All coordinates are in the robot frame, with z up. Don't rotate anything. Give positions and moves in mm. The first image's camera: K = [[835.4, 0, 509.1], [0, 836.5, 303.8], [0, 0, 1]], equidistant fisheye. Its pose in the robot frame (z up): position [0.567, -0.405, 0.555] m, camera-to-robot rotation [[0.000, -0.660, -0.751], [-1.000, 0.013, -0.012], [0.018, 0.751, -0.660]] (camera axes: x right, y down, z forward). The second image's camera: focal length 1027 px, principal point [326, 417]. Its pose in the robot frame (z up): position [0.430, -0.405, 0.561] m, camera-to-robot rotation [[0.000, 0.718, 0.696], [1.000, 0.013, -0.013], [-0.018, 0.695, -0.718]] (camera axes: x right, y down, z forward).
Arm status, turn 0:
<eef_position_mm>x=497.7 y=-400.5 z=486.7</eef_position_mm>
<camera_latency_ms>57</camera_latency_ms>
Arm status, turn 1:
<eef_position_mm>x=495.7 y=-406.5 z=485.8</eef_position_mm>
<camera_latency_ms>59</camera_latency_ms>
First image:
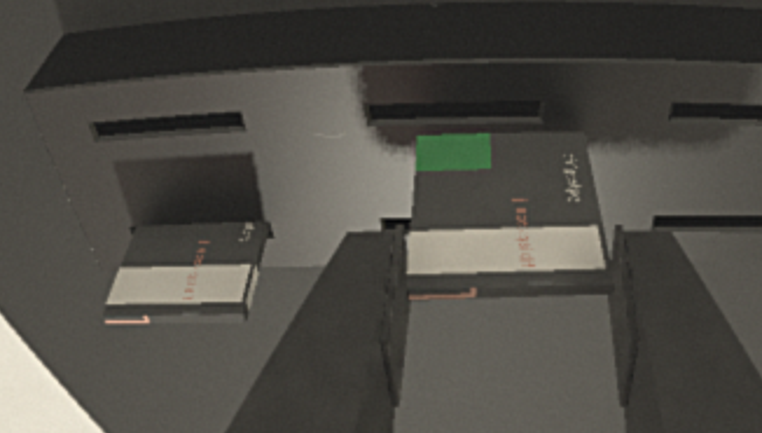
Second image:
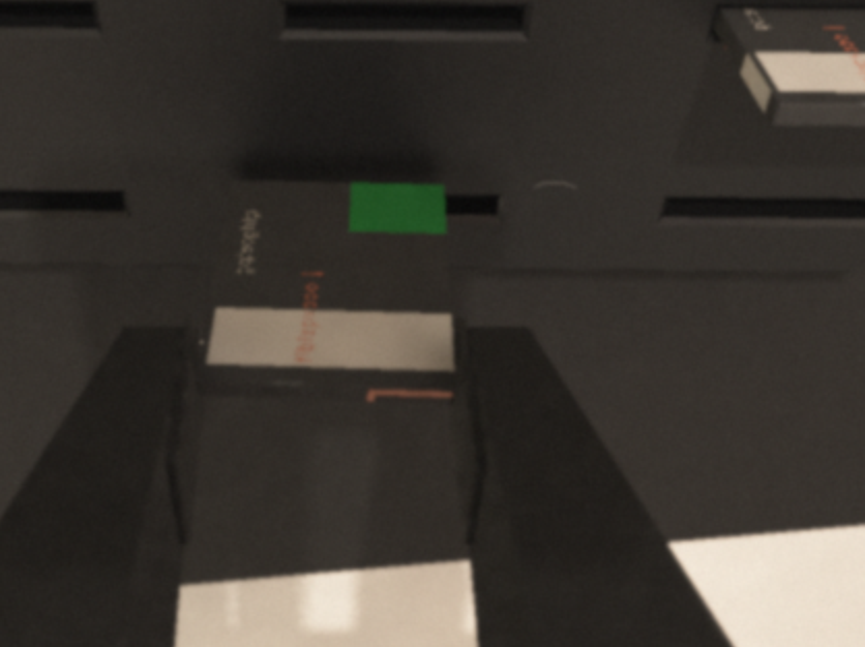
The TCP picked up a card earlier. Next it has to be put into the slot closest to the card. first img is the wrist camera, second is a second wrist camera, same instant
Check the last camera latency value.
59 ms
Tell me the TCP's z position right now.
485.8
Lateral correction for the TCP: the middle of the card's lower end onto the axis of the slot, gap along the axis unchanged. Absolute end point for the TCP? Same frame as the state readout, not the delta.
x=499.2 y=-399.8 z=485.8
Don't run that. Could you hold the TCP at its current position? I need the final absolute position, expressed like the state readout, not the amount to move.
x=495.7 y=-406.5 z=485.8
